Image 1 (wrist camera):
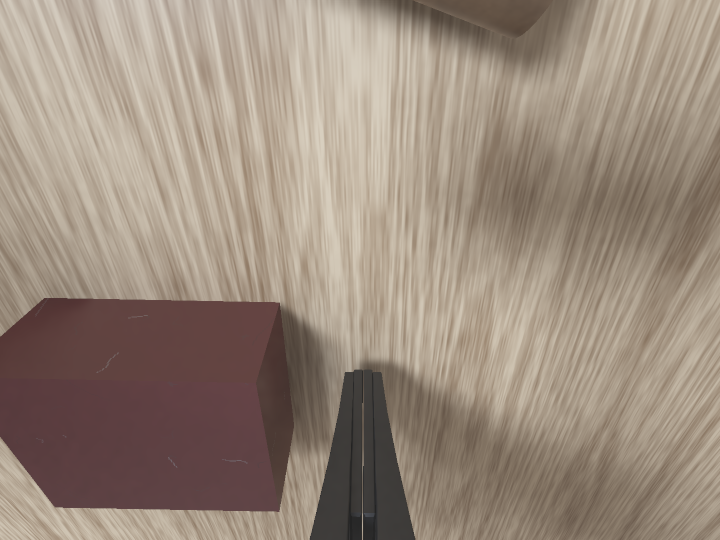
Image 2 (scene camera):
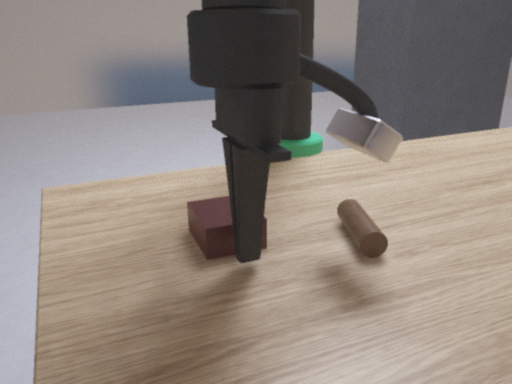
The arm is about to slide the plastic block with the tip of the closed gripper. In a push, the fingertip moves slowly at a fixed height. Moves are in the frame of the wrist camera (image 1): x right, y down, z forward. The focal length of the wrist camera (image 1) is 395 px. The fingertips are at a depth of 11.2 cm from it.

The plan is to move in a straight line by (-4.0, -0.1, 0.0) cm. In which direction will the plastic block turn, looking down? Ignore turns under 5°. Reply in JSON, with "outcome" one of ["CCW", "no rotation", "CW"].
{"outcome": "no rotation"}

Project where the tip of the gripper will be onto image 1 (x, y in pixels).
(220, 386)
